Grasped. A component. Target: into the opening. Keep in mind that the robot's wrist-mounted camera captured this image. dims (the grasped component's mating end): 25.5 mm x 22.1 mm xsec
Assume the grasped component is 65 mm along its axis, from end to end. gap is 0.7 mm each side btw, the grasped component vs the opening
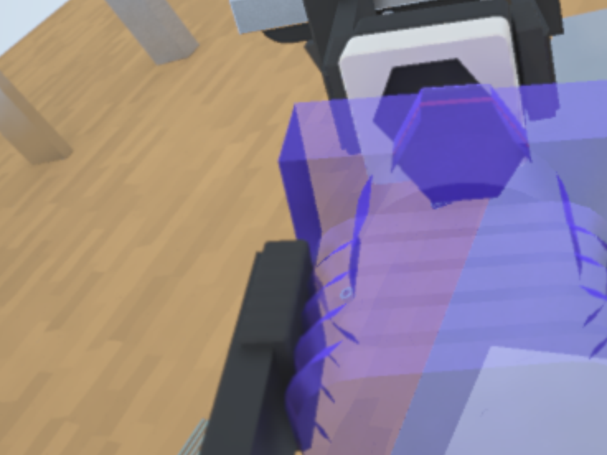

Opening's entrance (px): (435, 113)
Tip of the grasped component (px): (459, 132)
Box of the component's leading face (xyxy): [400, 84, 518, 177]
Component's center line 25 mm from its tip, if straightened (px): (451, 205)
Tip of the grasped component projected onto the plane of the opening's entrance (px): (463, 101)
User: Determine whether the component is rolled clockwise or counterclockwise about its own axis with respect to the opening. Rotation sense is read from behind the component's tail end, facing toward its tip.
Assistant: Clockwise
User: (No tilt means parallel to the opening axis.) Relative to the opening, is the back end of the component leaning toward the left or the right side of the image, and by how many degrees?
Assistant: Toward the right side, 5 degrees
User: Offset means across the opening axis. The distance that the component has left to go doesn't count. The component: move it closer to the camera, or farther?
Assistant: Farther
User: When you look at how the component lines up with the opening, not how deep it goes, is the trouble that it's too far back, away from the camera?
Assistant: No
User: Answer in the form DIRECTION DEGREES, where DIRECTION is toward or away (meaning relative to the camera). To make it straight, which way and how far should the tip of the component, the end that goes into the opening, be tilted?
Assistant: away 5
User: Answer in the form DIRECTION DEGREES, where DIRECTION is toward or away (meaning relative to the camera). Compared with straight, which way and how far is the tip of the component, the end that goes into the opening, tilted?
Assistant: toward 5
